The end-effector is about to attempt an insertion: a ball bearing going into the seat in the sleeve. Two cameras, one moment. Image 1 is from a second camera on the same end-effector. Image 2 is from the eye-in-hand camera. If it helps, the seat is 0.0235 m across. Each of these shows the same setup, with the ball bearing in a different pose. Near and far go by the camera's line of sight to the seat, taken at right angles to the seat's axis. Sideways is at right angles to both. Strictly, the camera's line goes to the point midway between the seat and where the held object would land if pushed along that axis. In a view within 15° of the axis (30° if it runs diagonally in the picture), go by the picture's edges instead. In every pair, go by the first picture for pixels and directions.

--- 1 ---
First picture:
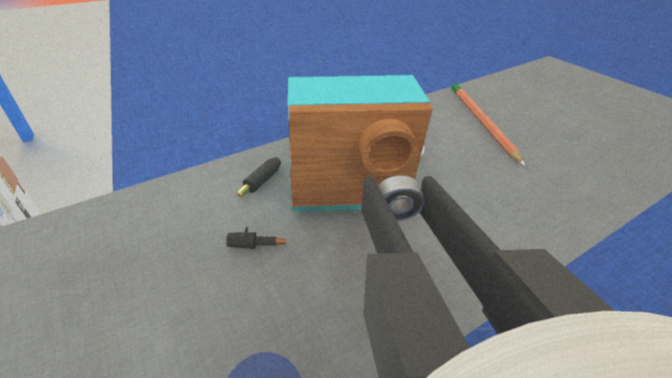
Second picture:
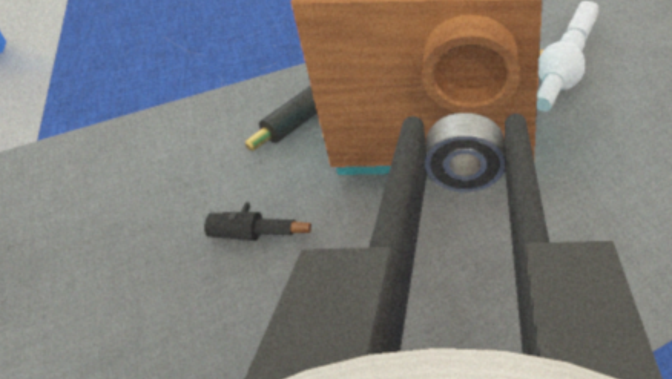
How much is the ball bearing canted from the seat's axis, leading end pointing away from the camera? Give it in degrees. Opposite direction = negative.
0
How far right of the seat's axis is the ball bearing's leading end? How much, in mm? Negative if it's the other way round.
-3.5
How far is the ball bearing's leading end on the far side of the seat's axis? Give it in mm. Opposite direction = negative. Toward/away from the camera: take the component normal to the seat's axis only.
3.6

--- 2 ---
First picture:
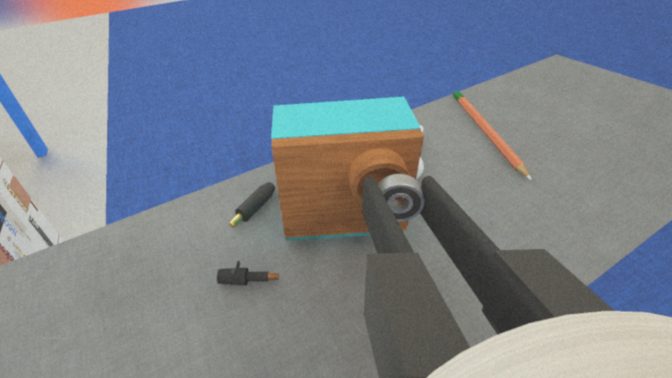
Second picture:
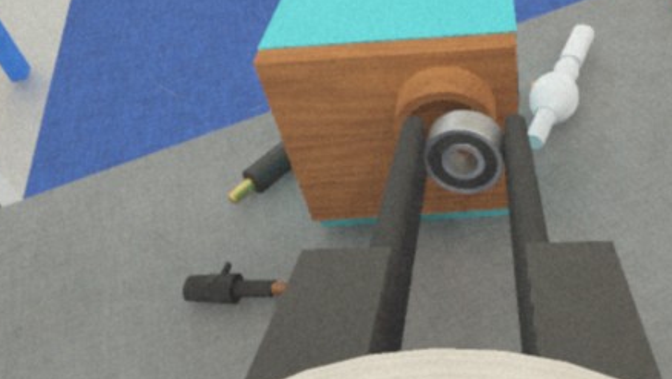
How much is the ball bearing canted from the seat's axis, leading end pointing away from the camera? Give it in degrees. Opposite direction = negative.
9
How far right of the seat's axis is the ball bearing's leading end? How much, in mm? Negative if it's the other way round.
7.1

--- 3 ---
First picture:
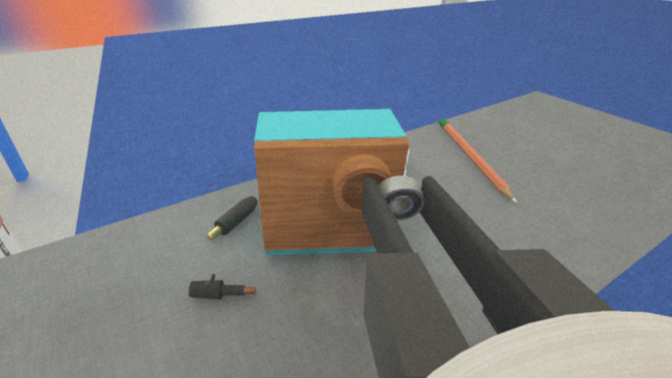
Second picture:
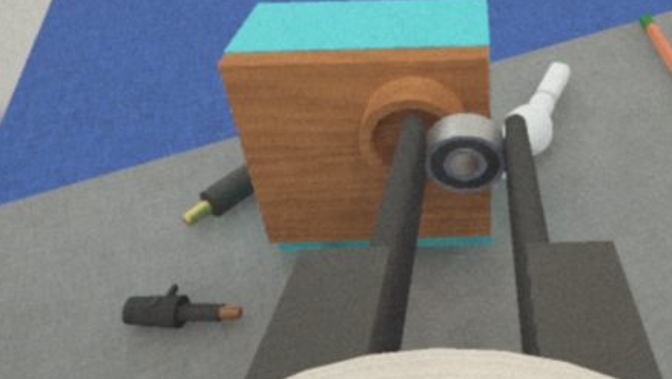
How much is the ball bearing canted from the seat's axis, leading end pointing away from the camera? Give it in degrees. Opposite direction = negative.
-6
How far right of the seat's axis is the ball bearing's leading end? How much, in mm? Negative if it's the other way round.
15.0
